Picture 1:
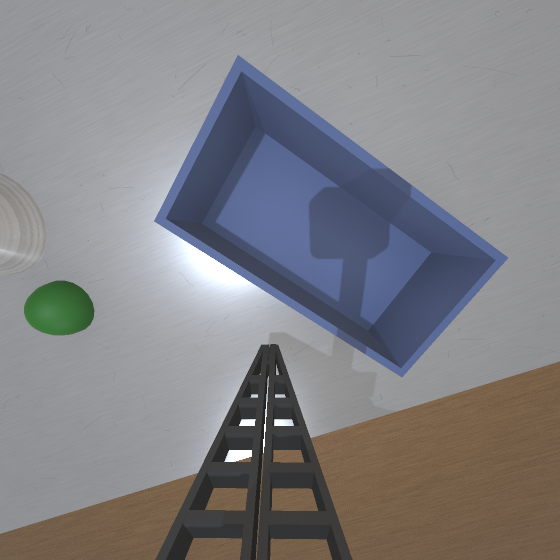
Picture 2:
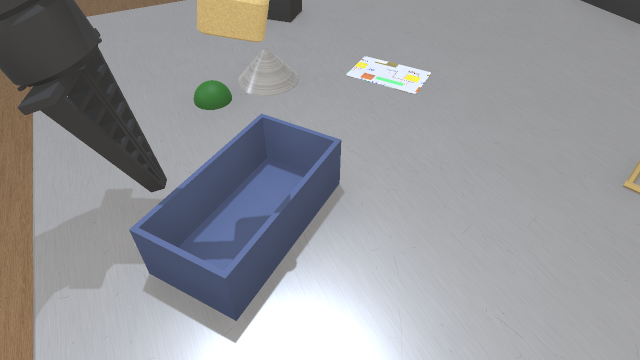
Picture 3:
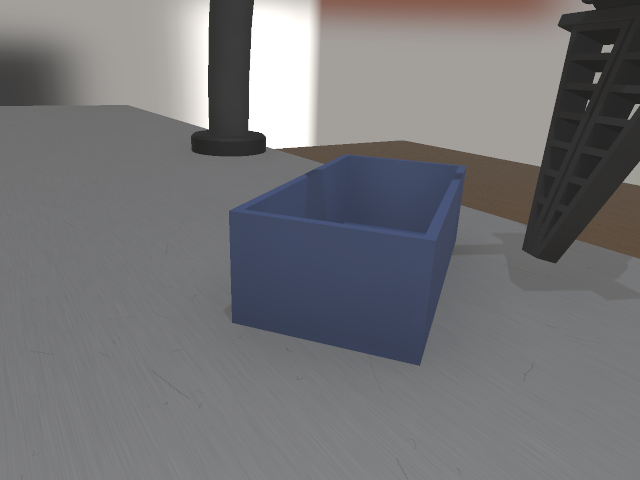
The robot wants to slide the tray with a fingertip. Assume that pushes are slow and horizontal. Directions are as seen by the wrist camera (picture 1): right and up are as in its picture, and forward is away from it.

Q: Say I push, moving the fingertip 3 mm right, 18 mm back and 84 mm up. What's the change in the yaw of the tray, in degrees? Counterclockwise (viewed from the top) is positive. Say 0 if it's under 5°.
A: -27

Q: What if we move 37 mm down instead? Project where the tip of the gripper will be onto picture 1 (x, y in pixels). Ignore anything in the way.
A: (270, 405)
